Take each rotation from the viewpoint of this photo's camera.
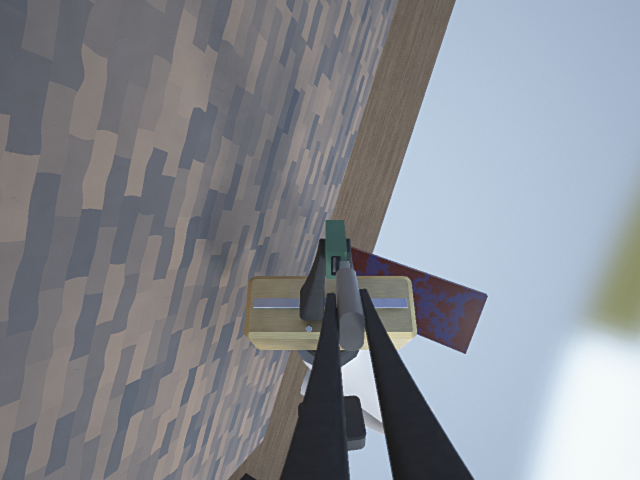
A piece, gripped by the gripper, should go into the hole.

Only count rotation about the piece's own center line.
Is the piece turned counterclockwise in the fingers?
no
